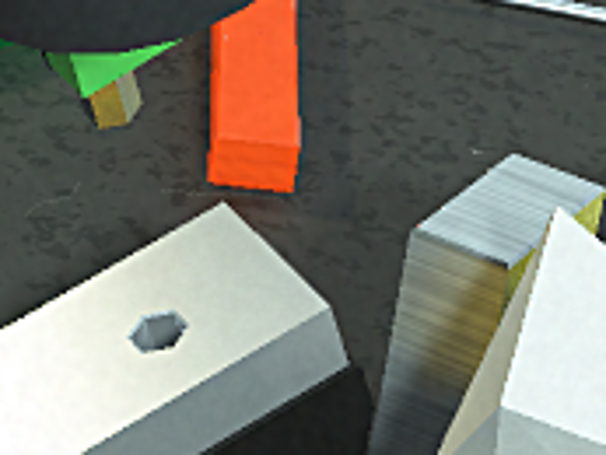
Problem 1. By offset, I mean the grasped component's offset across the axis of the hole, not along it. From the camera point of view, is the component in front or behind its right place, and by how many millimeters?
Behind, 1 mm
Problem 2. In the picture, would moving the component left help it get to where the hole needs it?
Yes
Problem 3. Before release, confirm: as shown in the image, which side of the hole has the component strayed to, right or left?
Right
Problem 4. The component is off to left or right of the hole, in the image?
Right
